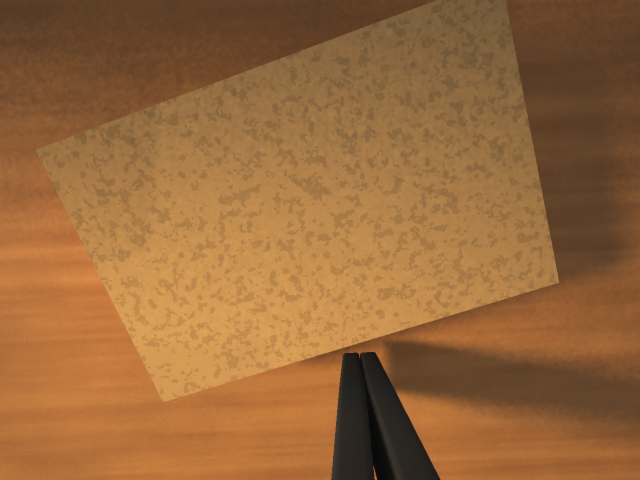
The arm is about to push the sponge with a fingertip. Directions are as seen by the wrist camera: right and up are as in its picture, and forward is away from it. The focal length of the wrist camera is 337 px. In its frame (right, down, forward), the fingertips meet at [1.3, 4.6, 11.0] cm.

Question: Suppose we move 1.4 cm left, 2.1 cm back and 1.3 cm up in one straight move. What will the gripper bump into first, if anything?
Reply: The sponge

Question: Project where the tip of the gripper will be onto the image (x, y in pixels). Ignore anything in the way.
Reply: [318, 365]
